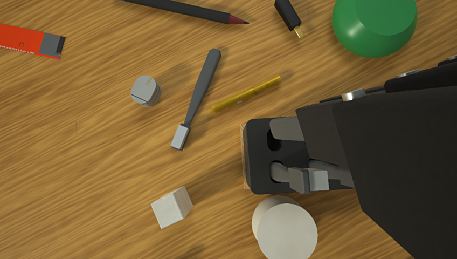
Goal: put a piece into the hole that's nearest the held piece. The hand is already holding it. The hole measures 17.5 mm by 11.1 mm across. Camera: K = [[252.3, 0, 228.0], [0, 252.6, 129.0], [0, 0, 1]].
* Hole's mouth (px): (274, 139)
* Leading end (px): (273, 129)
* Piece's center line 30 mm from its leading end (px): (295, 128)
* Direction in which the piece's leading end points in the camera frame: [-0.21, 0.01, 0.98]
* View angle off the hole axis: 10°

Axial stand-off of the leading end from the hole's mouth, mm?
Hard to tell when looking along the axis: roughly 11 to 31 mm. A side view would help.
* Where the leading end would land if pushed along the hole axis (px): (267, 132)

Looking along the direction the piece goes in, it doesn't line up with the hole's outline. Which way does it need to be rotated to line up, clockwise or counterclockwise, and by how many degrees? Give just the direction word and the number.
clockwise 15

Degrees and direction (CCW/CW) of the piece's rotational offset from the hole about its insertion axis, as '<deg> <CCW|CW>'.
15 CCW

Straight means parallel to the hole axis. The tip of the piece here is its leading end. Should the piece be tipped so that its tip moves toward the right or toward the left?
Its tip should move toward the right.

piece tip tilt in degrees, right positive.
-13

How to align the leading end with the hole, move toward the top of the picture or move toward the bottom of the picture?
Down

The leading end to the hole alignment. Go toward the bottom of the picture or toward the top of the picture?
Down

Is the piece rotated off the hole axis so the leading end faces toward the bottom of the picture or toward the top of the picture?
Up

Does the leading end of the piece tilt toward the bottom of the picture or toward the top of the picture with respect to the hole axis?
Up
